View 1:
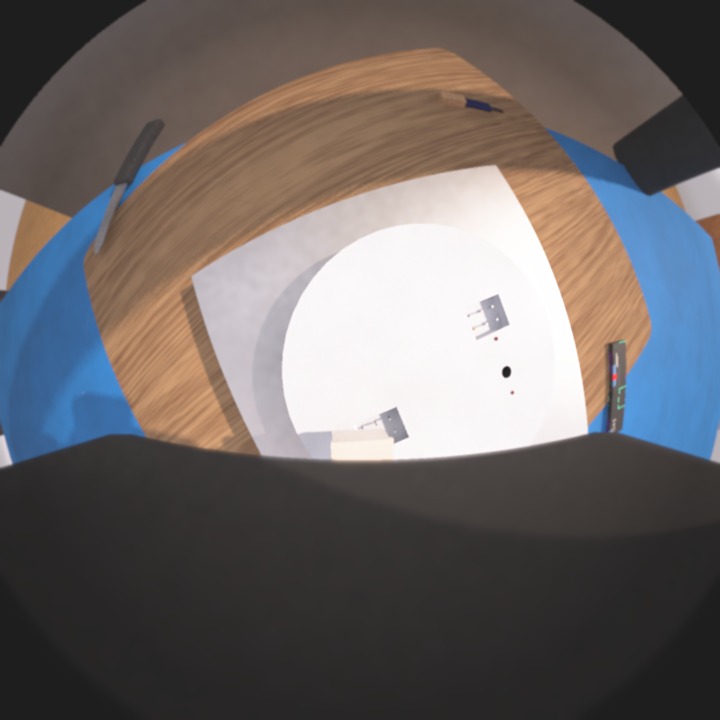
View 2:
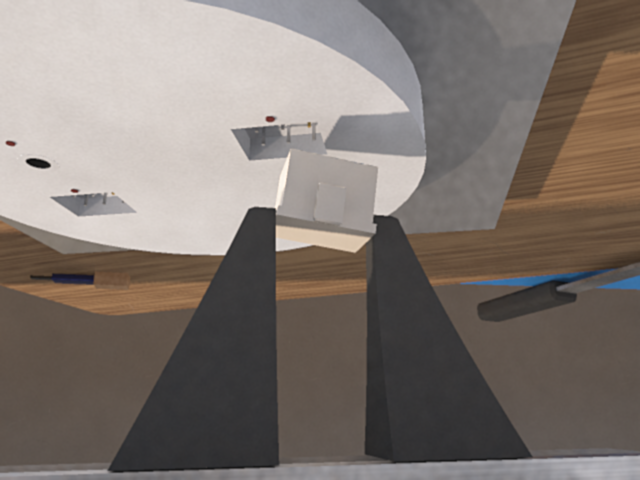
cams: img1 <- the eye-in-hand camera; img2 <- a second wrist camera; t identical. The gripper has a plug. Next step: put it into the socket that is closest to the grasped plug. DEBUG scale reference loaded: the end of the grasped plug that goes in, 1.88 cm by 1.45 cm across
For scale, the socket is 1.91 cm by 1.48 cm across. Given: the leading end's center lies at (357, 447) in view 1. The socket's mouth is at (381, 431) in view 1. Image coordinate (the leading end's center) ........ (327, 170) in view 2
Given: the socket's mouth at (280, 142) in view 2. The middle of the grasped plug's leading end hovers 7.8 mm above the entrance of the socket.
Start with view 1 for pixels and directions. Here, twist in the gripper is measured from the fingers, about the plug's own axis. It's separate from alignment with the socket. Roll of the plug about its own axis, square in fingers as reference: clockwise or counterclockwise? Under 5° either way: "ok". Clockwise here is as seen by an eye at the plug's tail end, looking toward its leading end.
ok

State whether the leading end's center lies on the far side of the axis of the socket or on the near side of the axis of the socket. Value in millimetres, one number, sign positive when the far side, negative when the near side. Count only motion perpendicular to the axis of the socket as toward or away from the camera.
2.3

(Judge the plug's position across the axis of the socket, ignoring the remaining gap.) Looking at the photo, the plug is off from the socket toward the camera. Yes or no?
No

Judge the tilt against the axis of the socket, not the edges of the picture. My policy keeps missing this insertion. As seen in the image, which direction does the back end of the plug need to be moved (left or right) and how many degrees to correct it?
Left, 7 degrees

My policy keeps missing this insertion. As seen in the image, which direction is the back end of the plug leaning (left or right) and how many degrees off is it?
Right, 7 degrees

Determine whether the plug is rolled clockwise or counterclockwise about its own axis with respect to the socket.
Clockwise

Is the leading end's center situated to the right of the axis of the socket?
No

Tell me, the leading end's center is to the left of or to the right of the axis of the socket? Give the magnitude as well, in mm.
Left, 10.3 mm

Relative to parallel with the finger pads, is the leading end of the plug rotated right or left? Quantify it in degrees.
Left, 8°

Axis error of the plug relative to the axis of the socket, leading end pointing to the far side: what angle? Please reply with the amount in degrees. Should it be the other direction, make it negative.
2

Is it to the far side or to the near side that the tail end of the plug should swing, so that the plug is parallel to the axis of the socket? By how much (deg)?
Far side, 2°
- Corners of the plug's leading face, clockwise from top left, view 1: (332, 430), (381, 427), (382, 462), (334, 466)
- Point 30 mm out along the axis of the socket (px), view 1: (391, 463)
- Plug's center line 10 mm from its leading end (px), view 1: (361, 456)
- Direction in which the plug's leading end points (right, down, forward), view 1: [-0.13, 0.00, 0.99]
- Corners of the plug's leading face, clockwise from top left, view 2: (291, 147), (378, 166), (359, 190), (280, 174)
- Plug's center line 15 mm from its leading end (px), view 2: (318, 234)
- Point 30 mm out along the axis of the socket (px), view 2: (278, 268)
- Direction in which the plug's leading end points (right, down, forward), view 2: [0.13, -0.94, 0.31]
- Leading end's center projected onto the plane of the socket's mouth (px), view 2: (327, 139)
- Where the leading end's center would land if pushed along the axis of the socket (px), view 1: (357, 440)
